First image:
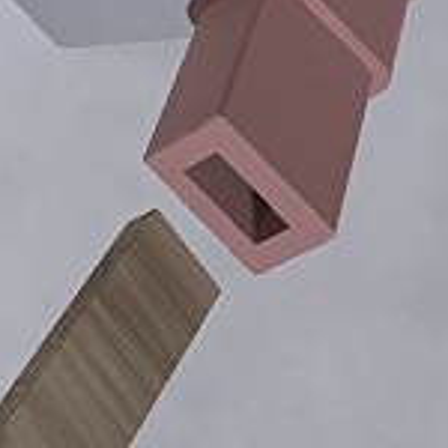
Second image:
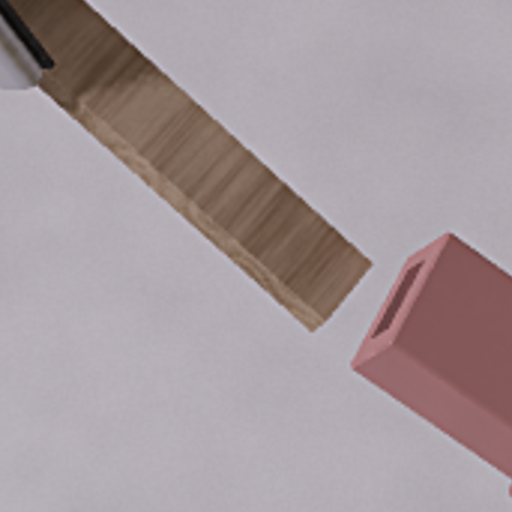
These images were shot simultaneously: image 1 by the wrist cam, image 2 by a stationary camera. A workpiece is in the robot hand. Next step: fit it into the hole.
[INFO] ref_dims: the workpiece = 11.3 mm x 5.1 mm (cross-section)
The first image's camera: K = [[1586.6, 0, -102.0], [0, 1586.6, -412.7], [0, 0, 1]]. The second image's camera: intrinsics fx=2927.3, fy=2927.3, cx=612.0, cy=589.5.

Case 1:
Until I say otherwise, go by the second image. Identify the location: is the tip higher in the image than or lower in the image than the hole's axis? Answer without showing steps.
lower
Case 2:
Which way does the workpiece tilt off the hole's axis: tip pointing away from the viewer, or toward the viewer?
toward
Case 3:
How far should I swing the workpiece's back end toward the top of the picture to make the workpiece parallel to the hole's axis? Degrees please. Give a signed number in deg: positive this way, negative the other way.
-7
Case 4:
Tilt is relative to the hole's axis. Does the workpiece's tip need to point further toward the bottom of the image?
No
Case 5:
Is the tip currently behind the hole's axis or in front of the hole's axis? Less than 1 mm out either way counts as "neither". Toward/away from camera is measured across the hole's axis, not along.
behind
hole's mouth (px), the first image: [236, 198]
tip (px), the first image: [174, 256]
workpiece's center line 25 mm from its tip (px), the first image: [74, 408]
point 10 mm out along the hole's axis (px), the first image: [215, 263]
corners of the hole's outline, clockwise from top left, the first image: [182, 170], [217, 151], [291, 227], [255, 245]
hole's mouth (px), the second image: [398, 299]
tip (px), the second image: [342, 298]
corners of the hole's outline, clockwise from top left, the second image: [407, 269], [426, 258], [388, 328], [370, 339]
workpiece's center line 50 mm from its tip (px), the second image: [56, 38]
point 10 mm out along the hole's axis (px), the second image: [336, 255]
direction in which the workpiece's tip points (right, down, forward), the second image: [0.72, 0.65, 0.22]
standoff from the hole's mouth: 4.5 mm
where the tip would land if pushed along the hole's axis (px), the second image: [370, 317]
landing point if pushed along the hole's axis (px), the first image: [184, 228]
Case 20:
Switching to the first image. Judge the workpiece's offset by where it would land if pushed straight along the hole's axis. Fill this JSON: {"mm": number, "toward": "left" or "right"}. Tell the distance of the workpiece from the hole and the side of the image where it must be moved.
{"mm": 4.4, "toward": "right"}
